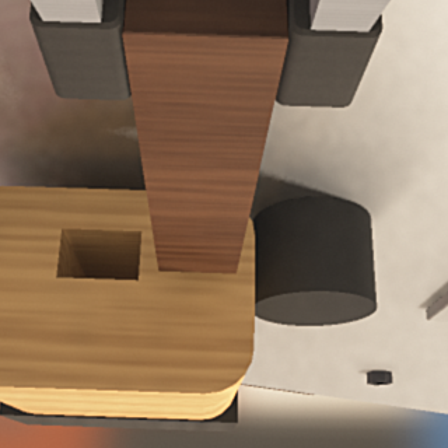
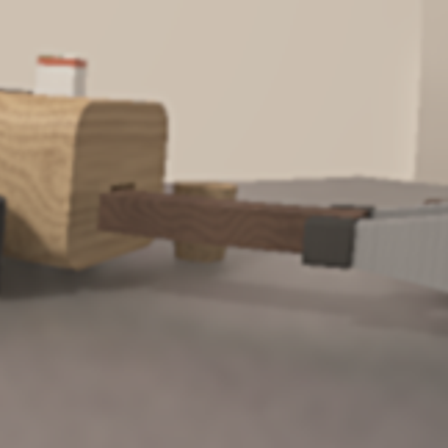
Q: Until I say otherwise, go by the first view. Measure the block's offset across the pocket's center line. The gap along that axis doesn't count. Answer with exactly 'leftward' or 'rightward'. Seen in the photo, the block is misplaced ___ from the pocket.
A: rightward

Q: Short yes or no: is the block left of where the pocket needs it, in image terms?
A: No

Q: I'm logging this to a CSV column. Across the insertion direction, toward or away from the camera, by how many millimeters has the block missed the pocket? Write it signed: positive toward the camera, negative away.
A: 7

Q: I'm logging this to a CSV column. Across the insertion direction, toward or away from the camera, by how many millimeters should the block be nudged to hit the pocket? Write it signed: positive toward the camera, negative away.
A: -7

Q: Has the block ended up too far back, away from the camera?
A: No
